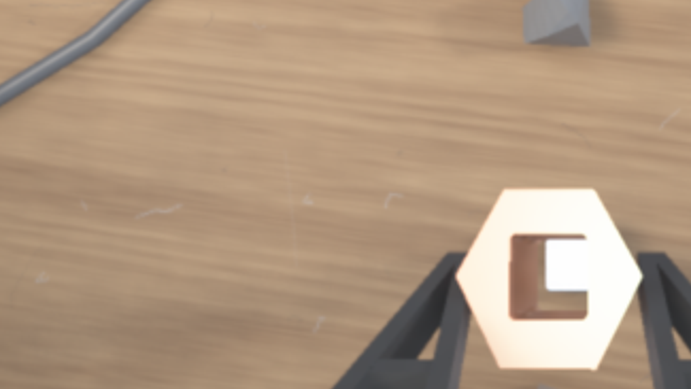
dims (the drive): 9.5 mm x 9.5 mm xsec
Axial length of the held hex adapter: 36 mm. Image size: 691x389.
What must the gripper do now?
Swing the held hex adapter's tail end 2.7° right, pivoting on its leading end. Shift the held hex adapter 2 mm up in the image. Then slide it straight on.

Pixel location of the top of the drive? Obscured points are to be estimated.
(572, 260)

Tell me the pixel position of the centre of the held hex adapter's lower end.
(568, 275)

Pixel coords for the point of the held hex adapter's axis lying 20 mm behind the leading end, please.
(558, 275)

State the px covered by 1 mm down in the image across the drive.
5.9

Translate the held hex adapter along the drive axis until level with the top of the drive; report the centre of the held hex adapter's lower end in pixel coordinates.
(572, 270)

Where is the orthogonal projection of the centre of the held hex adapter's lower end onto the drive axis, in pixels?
(568, 263)

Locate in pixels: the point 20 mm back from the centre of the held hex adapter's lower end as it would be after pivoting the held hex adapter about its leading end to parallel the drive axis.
(565, 279)
